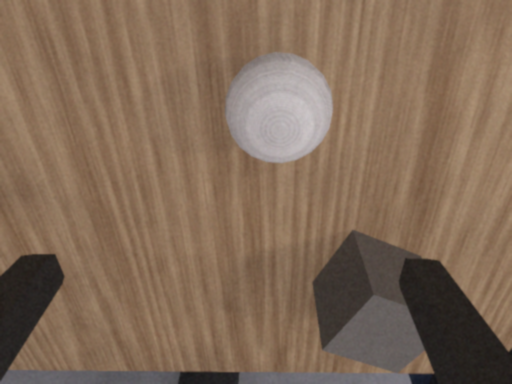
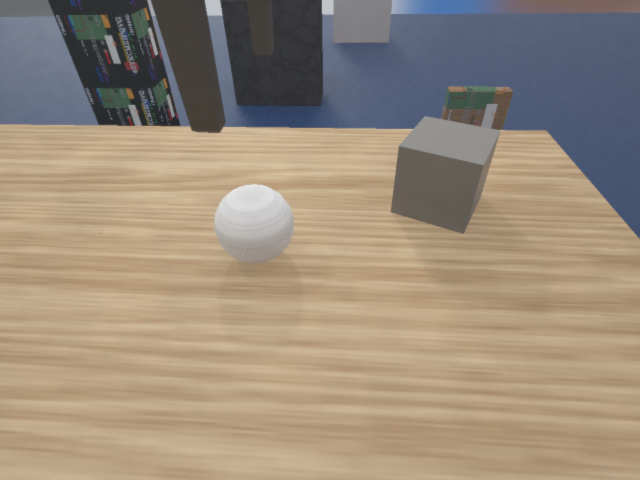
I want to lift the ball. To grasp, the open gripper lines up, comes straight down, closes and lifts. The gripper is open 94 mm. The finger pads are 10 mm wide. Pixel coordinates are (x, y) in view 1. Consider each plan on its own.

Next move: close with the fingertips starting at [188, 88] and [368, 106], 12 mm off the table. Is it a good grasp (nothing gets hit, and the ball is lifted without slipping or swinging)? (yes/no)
yes

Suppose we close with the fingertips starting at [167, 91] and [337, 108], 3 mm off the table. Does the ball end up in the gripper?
Yes

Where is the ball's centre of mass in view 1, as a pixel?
[278, 109]

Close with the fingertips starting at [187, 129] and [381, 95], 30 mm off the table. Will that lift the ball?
Yes.

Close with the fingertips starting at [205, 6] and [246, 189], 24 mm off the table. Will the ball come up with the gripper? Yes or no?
No

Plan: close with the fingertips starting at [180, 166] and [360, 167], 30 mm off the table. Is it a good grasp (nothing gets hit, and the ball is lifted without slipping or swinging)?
No.

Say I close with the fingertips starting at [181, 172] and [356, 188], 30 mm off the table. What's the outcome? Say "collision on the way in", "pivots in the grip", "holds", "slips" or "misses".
misses

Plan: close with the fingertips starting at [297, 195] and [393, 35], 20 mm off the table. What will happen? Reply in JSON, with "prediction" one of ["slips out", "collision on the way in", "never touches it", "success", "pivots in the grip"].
{"prediction": "never touches it"}
